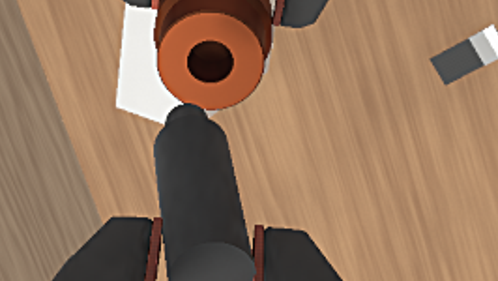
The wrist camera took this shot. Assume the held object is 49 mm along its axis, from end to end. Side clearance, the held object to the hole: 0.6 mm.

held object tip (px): (186, 121)
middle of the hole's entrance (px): (210, 62)
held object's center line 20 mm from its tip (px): (195, 177)
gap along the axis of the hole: 24.8 mm
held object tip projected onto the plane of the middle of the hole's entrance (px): (193, 63)
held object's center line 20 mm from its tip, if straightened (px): (179, 177)
